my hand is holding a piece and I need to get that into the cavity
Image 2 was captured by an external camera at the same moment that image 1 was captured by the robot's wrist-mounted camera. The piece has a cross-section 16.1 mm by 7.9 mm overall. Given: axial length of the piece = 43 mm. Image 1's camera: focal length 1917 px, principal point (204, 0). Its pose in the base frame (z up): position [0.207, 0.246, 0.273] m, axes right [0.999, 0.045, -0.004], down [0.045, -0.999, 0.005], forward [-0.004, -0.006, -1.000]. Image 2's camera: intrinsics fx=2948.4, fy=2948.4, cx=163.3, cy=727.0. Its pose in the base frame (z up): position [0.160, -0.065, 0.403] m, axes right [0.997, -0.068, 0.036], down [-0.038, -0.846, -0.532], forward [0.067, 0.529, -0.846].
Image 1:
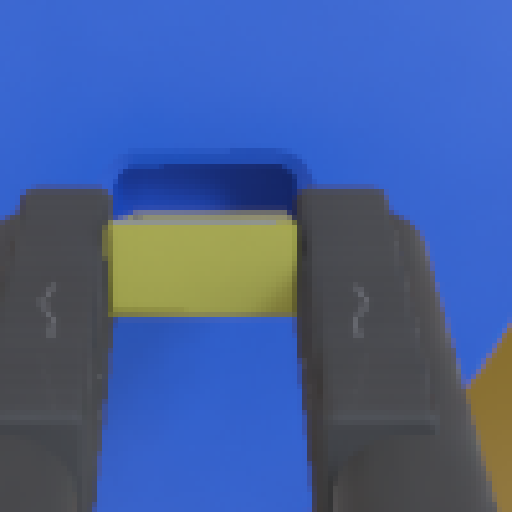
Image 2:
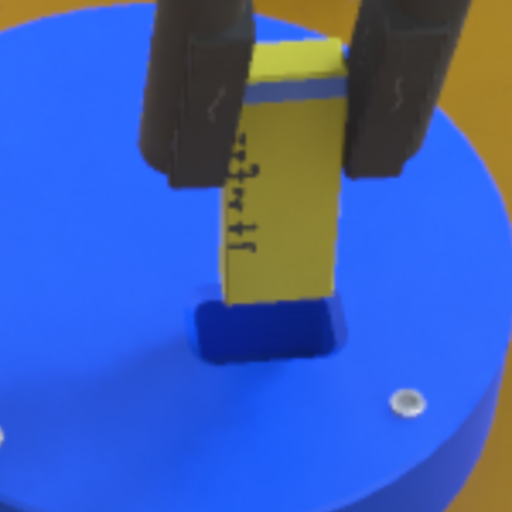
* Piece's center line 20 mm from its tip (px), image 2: (280, 182)
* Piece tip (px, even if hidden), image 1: (211, 249)
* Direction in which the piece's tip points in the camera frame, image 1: [0.02, 0.09, 1.00]
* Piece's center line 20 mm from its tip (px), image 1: (207, 258)
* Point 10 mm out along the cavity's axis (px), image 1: (205, 233)

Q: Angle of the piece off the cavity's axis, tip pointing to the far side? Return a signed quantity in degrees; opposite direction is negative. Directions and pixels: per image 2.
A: -5

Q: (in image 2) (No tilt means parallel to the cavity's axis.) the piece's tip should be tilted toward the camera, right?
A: no
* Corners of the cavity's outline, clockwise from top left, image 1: (112, 167), (298, 164), (300, 277), (113, 280)
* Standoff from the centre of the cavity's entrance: 1.01 cm
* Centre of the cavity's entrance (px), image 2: (265, 321)
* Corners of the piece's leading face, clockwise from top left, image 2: (222, 272), (322, 265), (329, 297), (228, 305)
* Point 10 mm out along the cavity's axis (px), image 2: (269, 277)

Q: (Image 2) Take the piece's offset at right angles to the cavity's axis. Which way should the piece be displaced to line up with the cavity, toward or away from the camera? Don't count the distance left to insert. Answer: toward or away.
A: away
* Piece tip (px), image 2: (275, 285)

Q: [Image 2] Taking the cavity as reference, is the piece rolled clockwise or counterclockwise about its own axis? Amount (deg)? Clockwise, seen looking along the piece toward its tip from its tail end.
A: 1° clockwise

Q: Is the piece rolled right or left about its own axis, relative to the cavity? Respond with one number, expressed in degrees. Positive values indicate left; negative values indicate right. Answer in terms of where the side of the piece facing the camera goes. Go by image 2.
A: +1
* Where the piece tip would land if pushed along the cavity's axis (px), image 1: (212, 237)

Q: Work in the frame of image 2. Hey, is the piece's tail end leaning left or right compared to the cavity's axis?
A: Left

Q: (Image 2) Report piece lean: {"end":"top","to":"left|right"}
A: {"end":"top","to":"left"}
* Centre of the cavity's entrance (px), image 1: (206, 222)
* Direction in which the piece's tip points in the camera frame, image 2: [-0.01, 0.61, 0.79]
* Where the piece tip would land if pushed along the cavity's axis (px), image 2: (271, 329)

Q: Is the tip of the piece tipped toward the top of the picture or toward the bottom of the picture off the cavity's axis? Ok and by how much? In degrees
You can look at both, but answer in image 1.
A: 5° down

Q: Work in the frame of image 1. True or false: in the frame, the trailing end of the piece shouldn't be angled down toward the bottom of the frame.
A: False
